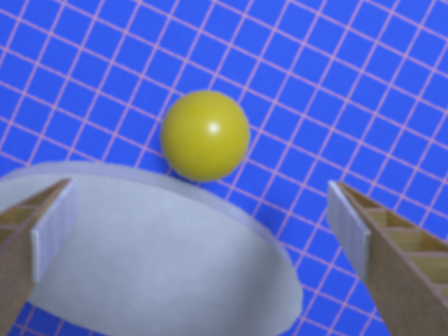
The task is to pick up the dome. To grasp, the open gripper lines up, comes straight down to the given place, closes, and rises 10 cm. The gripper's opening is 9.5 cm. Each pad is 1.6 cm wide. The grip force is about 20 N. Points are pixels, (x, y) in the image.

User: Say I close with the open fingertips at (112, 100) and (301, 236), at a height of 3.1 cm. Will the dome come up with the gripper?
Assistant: No
